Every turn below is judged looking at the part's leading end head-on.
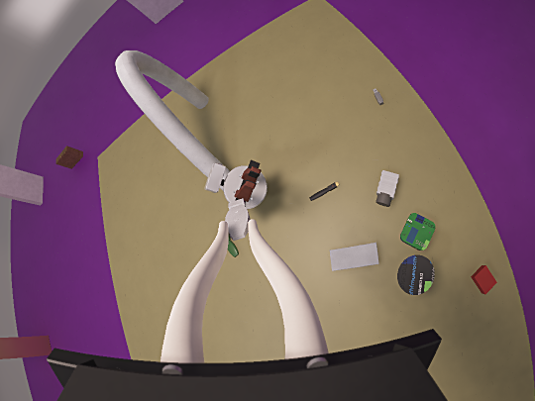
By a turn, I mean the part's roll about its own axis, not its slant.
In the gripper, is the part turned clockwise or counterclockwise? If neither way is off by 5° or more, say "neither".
Clockwise
